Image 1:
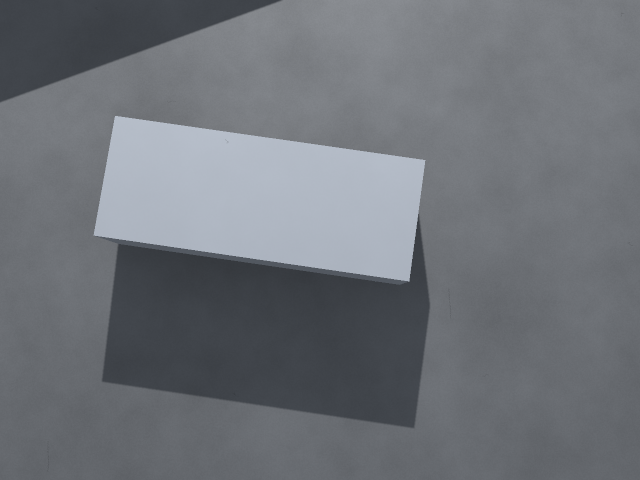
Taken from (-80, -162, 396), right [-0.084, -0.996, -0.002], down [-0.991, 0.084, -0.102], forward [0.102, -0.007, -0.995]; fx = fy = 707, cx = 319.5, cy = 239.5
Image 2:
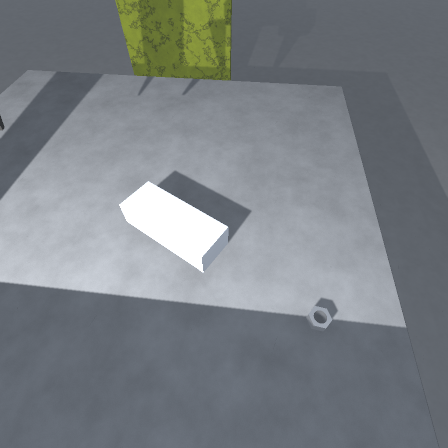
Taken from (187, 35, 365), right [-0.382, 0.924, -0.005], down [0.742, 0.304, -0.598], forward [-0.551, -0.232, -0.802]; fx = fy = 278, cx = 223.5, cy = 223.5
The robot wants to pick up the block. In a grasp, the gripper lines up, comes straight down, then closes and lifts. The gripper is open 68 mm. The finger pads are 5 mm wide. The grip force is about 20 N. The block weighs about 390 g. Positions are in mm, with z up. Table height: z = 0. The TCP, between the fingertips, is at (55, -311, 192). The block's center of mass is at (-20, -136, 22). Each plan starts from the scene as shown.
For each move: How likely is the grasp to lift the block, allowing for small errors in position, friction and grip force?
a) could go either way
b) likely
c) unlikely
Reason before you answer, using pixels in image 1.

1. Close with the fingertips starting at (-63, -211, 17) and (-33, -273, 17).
Open fingertips: (410, 272) and (518, 208)
Their height above the table: 17 mm
Way in: a finger hits the block at (409, 269).
Answer: c

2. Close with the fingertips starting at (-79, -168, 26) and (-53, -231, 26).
Open fingertips: (333, 309) and (448, 249)
Their height above the table: 26 mm
Way in: clear.
The fingers overlap it by 17 mm from their tips.
They meet a corner or a slope.
That's too steep for friction to hold.
Answer: c
